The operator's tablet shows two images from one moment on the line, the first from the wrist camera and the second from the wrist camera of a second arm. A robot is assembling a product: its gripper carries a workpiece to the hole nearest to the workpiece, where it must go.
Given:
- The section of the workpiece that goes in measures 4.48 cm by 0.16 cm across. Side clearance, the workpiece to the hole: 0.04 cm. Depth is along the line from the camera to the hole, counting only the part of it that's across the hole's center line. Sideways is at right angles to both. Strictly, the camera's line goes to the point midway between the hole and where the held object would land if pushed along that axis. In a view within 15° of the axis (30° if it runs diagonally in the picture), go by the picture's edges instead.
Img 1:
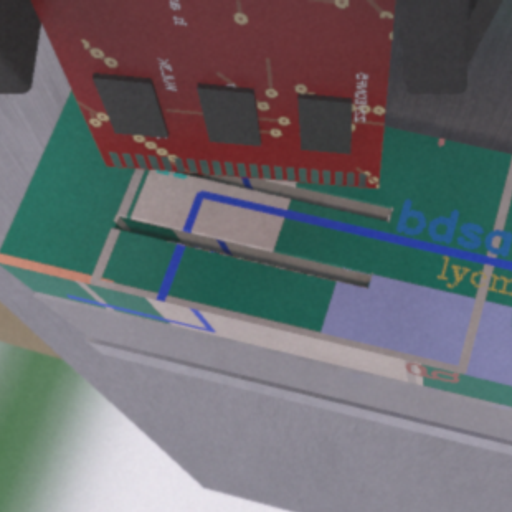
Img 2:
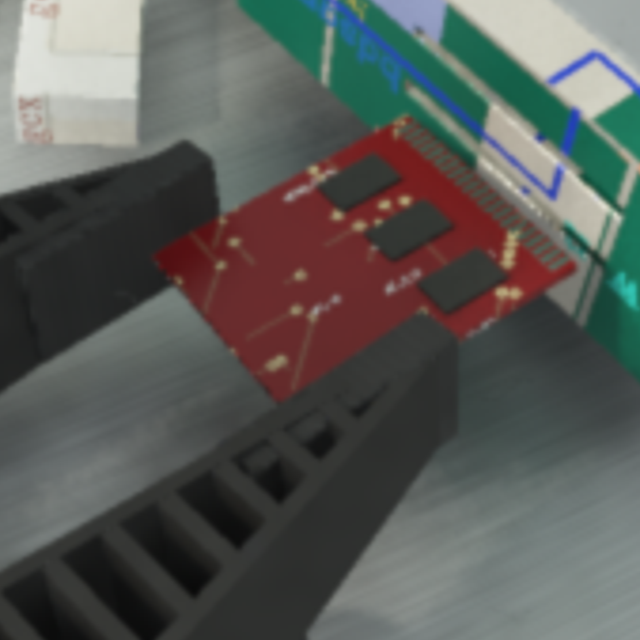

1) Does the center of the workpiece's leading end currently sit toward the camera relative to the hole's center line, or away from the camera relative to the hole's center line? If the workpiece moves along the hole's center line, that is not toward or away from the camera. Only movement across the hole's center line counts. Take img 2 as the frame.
toward

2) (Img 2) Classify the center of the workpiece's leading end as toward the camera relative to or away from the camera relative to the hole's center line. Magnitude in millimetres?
toward, 1.8 mm

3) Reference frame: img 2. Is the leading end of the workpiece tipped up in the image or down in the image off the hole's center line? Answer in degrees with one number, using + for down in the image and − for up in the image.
3

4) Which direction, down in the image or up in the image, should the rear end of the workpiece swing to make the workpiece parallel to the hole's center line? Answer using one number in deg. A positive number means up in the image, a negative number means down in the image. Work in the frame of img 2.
-3

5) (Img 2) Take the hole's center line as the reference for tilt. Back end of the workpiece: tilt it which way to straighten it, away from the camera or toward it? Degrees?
Toward the camera, 8°

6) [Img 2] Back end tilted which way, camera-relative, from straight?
Away from the camera.

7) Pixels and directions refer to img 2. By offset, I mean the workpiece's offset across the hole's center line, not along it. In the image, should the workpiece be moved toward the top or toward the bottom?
Top

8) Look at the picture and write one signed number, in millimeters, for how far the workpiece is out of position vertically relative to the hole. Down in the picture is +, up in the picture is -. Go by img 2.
+1.0 mm

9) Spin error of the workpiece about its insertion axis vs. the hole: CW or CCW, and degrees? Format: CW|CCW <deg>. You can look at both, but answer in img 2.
CCW 14

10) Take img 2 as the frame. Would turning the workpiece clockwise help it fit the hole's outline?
Yes.

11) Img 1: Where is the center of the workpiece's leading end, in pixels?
(246, 174)

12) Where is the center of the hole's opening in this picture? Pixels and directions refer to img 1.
(264, 185)

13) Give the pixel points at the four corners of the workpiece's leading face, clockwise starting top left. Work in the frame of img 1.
(110, 159), (376, 181), (376, 189), (108, 167)

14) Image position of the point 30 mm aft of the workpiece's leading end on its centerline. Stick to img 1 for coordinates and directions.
(220, 33)

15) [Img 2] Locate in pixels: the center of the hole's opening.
(502, 172)

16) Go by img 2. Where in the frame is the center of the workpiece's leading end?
(489, 188)

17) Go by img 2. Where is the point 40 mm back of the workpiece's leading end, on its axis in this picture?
(275, 310)

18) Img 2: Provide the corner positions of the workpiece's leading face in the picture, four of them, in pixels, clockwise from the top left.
(409, 114), (577, 262), (577, 269), (410, 122)

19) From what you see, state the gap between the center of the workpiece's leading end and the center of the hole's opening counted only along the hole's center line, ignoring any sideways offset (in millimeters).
4.7 mm

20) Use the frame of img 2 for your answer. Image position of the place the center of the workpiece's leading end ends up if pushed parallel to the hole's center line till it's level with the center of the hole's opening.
(510, 174)

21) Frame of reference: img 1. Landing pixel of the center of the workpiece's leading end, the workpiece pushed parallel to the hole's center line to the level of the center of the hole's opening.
(253, 189)
